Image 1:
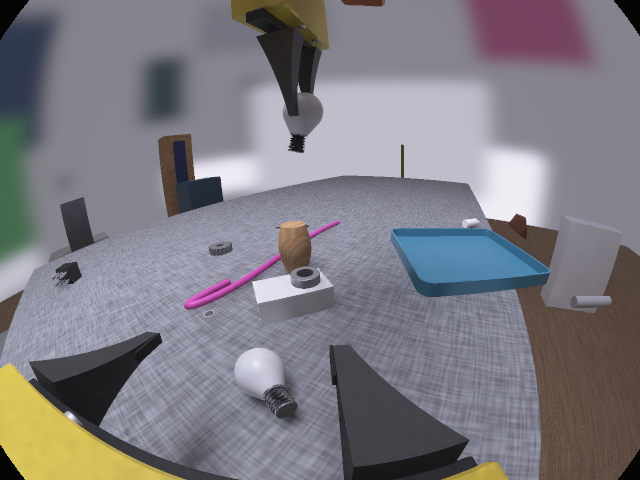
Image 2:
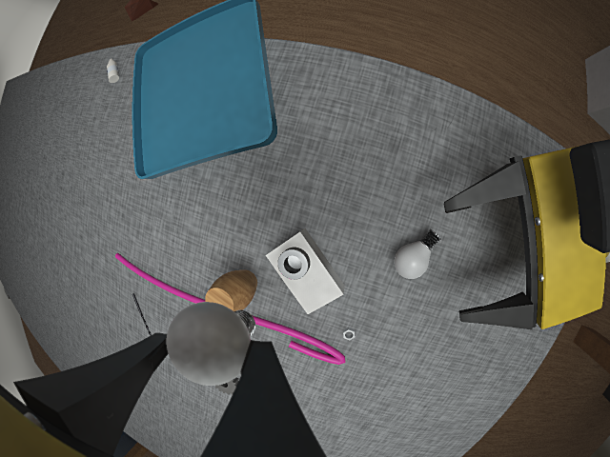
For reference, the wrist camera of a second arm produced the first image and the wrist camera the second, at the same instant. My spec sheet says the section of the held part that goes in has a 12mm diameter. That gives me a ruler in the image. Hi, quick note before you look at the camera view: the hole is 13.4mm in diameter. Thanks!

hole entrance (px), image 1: [304, 272]
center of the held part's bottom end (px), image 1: [295, 151]
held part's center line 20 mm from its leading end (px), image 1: [300, 122]
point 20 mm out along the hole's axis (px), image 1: [302, 248]
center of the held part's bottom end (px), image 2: [242, 323]
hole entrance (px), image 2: [292, 264]
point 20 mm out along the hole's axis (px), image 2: [285, 273]
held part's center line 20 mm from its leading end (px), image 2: [219, 337]
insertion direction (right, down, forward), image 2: [0.19, -0.14, 0.97]
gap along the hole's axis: 89.3 mm
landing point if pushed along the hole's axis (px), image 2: [294, 264]
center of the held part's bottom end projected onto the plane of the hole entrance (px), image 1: [304, 273]
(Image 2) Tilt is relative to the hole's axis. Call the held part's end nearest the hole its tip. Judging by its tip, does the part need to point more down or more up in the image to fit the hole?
up
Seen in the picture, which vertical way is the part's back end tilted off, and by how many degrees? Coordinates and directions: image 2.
Up, 13.8°
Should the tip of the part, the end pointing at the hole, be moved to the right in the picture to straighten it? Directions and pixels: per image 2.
Yes
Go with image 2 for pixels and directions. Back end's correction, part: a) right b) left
b
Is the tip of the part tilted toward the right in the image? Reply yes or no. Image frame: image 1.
no
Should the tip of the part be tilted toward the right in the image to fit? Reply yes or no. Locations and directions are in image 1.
yes
